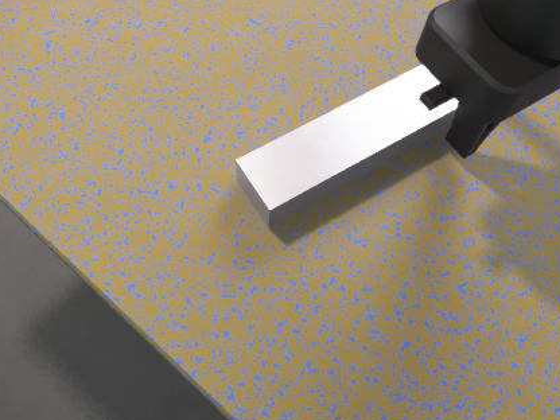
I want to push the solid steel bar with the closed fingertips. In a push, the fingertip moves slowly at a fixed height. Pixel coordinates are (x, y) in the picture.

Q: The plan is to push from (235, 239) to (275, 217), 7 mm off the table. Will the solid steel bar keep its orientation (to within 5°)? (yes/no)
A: yes
